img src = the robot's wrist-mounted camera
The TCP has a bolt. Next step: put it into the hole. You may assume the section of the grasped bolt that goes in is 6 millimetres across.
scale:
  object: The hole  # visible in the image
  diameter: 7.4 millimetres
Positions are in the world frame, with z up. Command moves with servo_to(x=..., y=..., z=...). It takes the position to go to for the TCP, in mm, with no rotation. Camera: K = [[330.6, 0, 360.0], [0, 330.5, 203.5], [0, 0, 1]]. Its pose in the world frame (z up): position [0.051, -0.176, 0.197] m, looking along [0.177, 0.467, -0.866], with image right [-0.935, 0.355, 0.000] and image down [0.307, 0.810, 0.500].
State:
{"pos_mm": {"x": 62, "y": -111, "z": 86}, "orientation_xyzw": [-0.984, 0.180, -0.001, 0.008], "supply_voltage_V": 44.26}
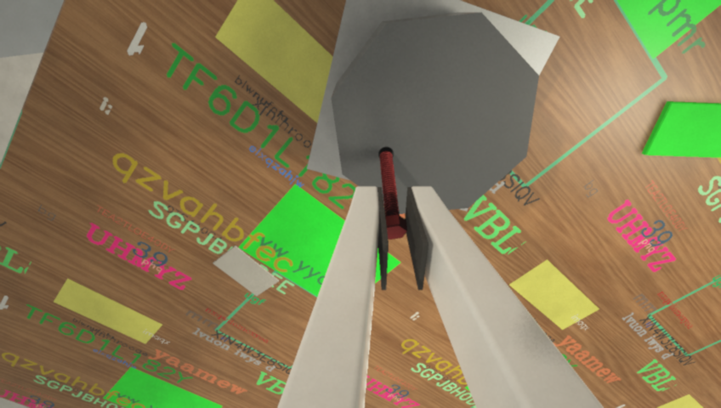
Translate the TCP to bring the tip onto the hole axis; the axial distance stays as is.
servo_to(x=62, y=-111, z=86)
